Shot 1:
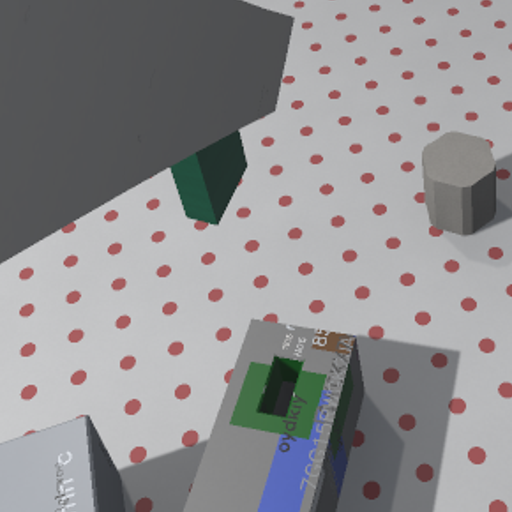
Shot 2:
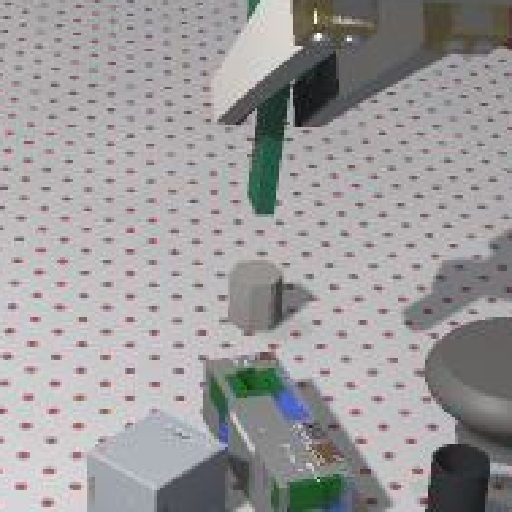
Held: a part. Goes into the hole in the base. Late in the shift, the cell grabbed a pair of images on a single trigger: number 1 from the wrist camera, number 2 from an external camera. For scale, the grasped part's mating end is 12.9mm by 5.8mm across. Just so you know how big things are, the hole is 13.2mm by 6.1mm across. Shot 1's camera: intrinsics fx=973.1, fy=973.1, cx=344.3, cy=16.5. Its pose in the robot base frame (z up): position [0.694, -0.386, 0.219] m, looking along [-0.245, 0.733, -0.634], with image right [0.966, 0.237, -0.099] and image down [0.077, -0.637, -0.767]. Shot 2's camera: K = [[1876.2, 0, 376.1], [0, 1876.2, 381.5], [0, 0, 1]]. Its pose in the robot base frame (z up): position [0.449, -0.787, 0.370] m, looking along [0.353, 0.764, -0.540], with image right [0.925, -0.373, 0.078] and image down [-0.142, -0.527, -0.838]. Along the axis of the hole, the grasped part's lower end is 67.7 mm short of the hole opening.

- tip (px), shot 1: [217, 191]
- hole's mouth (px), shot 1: [280, 384]
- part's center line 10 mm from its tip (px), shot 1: [207, 155]
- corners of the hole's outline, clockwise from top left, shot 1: [276, 355], [302, 360], [285, 415], [258, 410]
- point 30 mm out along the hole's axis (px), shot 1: [259, 305]
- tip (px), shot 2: [260, 204]
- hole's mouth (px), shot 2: [250, 378]
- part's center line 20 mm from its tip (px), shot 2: [267, 149]
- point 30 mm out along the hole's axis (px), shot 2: [254, 302]
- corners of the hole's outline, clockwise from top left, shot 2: [235, 369], [252, 367], [265, 387], [248, 390]
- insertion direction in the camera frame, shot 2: [-0.08, 0.84, 0.54]
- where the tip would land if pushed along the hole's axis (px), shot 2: [251, 382]
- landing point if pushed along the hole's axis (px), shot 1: [274, 395]
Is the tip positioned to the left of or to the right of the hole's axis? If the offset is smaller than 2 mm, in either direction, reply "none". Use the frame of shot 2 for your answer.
none
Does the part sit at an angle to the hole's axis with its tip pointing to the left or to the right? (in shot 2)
left
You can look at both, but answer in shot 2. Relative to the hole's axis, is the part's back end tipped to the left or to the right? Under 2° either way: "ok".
right
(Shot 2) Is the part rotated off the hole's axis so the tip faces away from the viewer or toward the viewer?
away
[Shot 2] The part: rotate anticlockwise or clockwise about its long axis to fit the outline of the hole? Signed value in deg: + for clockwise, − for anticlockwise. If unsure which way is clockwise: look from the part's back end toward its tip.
-6
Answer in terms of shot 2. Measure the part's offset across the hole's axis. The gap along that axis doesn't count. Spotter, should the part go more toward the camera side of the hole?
No
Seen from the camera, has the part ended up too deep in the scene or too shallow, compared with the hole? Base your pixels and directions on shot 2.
Too shallow
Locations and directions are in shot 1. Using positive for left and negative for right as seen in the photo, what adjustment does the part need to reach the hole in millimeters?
-1.9 mm
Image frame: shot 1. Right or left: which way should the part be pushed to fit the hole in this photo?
It should be pushed to the right.
